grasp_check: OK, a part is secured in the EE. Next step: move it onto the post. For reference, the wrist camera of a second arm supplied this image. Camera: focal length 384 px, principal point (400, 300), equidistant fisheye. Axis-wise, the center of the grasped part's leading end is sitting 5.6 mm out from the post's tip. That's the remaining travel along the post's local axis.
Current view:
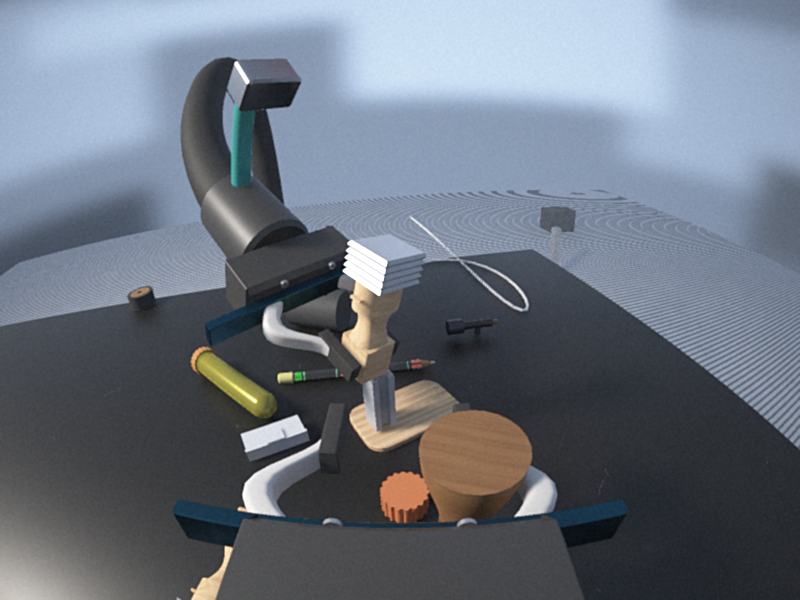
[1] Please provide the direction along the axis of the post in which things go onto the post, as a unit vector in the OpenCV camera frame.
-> [0.03, 0.89, 0.45]
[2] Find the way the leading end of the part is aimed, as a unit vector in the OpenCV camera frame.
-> [-0.21, 0.85, 0.48]
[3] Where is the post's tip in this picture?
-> (377, 370)
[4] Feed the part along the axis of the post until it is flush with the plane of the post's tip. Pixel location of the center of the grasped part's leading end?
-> (363, 375)
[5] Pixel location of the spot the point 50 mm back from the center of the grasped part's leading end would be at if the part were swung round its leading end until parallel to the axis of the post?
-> (355, 285)
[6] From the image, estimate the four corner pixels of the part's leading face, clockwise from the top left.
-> (337, 363), (364, 352), (388, 371), (361, 385)
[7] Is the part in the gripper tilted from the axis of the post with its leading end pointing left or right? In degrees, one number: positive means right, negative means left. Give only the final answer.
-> -13
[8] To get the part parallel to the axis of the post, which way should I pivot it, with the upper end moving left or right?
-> Left
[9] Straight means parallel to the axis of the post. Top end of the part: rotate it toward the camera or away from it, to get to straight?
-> Away
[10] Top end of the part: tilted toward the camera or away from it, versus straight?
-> Toward
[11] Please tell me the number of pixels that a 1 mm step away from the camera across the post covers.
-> 1.1
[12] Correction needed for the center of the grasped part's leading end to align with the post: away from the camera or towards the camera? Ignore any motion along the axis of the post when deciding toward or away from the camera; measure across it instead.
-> Away
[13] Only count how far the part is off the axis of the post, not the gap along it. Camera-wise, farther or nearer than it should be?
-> Nearer
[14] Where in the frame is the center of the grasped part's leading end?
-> (363, 367)
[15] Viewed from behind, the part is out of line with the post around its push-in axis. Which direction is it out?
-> Counterclockwise
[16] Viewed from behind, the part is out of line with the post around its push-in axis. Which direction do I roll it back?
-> Clockwise
